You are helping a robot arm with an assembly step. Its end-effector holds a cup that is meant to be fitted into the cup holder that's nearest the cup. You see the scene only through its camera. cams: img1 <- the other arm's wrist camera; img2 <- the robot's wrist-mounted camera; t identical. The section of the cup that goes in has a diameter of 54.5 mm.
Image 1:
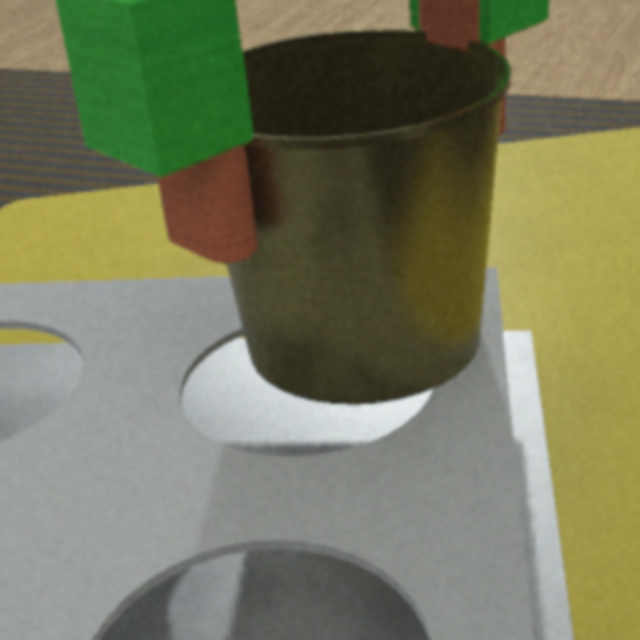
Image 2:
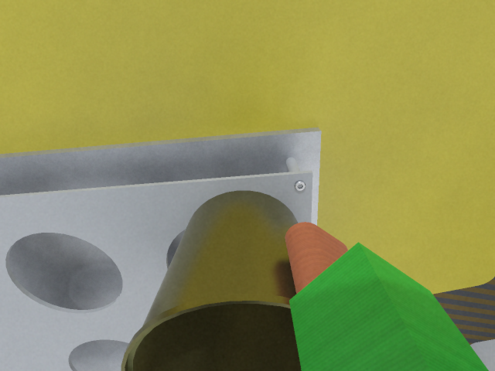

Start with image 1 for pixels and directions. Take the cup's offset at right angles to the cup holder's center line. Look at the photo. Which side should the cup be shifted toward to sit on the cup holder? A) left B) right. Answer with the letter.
A
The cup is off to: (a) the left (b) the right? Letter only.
b
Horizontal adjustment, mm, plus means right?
-13.8 mm
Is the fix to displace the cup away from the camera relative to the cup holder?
No
